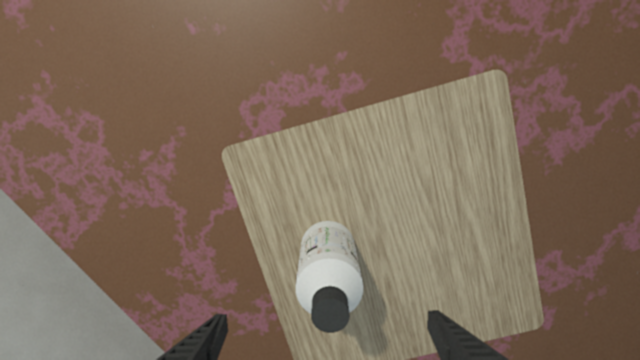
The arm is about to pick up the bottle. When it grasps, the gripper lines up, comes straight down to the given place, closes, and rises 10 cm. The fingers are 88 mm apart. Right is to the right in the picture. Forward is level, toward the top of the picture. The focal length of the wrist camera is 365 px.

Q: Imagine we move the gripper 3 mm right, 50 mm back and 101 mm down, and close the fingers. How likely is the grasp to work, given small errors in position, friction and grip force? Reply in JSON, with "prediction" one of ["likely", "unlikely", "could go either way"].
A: {"prediction": "could go either way"}

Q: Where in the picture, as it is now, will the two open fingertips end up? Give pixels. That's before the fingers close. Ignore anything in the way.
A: [270, 295] and [388, 293]

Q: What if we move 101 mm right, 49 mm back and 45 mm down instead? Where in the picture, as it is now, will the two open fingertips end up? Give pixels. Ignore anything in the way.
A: [421, 346] and [570, 344]

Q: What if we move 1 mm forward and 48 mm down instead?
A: [249, 267] and [403, 265]
